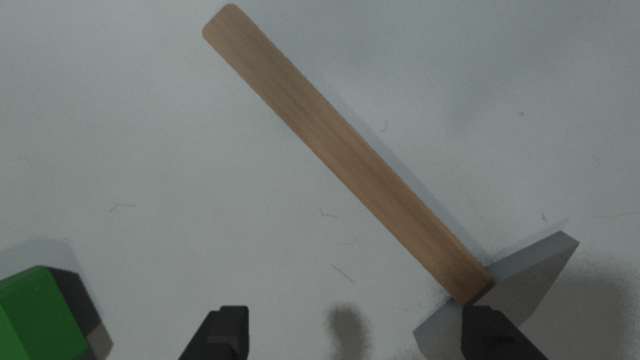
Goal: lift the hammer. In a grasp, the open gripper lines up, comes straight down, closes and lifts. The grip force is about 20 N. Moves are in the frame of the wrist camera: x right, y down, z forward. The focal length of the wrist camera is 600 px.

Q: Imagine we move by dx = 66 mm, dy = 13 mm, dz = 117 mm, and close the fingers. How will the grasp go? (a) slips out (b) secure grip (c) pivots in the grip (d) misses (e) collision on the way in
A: b

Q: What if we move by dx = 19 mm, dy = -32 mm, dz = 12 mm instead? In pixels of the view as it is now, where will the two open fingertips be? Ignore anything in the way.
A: (323, 203) and (519, 203)

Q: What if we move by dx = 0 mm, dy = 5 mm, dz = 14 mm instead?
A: (255, 335) and (449, 334)

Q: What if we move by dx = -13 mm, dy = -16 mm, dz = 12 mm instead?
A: (208, 261) and (405, 261)

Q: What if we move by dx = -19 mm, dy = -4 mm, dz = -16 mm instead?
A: (157, 329) and (394, 329)

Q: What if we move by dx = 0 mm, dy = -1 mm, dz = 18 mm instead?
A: (256, 309) and (446, 309)

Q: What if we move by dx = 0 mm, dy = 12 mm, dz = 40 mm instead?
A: (263, 334) and (432, 334)
